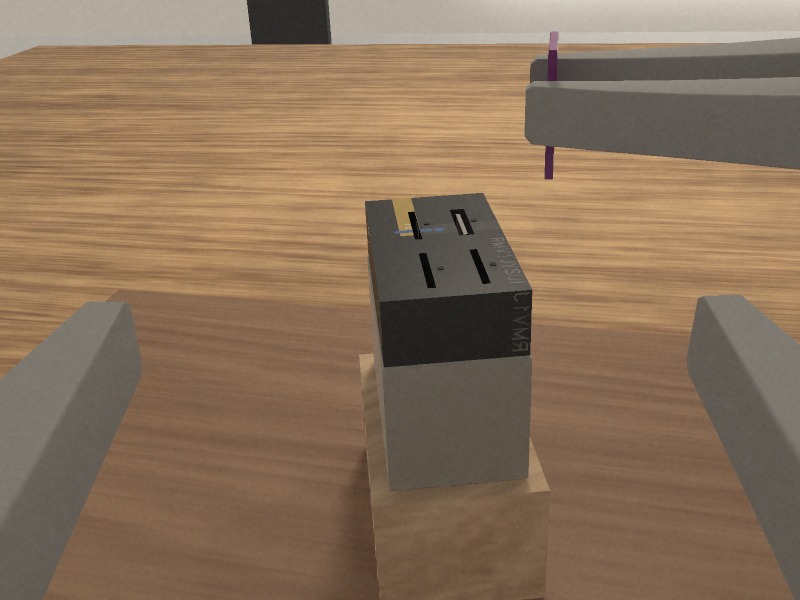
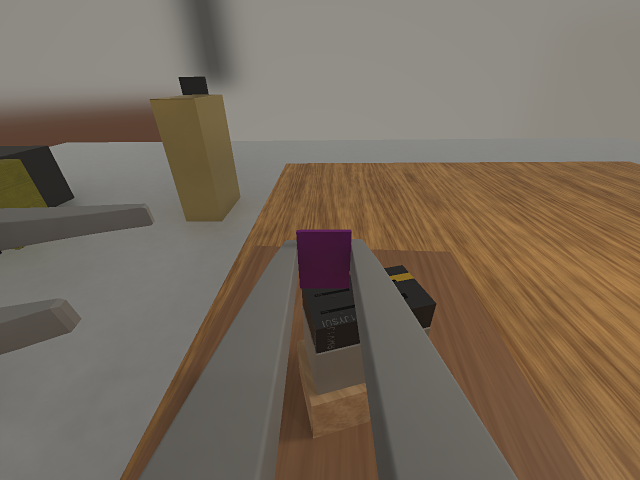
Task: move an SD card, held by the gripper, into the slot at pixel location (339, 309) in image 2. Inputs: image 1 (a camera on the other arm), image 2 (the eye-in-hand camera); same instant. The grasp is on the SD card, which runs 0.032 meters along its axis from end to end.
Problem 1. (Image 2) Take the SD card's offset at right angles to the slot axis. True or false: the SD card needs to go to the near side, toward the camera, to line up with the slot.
False
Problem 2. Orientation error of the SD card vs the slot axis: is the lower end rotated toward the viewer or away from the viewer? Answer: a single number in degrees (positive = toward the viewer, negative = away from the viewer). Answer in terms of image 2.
+0.3
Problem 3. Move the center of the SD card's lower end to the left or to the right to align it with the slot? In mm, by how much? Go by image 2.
8.5 mm right
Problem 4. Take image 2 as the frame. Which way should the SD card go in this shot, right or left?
It should go right.
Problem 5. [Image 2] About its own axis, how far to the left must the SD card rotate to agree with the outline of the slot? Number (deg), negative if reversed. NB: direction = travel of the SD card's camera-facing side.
-15.0
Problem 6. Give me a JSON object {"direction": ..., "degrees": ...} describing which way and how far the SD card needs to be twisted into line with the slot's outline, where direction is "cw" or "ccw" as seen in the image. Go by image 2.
{"direction": "ccw", "degrees": 15.0}
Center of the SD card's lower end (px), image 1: (549, 164)
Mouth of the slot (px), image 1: (479, 265)
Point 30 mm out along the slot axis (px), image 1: (479, 168)
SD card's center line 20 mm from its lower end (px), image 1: (552, 88)
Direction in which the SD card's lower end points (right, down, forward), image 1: [0.05, 0.89, 0.46]
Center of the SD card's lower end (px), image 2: (324, 287)
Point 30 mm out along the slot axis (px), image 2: (340, 270)
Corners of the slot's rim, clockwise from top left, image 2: (320, 311), (357, 304), (358, 306), (321, 314)
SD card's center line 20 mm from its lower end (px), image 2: (324, 253)
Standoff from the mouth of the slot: 34.6 mm
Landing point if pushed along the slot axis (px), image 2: (324, 334)
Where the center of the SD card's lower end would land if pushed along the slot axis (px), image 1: (544, 282)
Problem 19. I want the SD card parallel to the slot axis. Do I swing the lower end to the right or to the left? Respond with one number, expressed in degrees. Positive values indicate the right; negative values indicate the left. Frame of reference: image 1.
-0.3
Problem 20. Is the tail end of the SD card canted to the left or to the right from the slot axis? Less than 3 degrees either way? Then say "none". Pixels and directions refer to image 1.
none
